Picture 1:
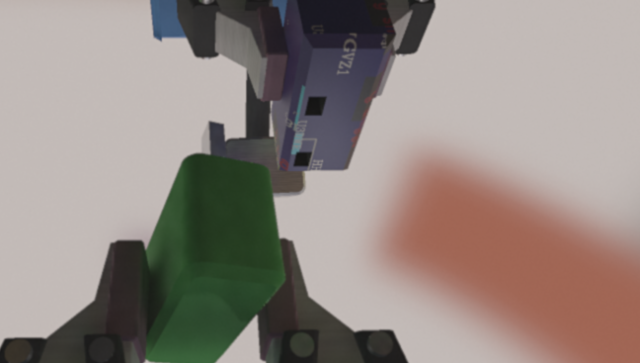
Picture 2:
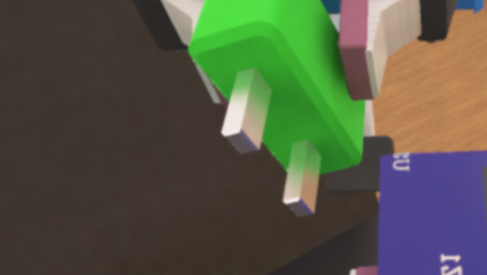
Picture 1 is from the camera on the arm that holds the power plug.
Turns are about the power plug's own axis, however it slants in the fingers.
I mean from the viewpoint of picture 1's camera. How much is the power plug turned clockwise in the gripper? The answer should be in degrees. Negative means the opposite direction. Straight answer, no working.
17
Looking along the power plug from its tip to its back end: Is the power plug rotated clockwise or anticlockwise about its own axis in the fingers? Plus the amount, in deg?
Anticlockwise, 17°
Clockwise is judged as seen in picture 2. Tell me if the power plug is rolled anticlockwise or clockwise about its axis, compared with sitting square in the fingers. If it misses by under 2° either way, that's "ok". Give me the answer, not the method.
Anticlockwise
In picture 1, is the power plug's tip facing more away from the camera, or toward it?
Away
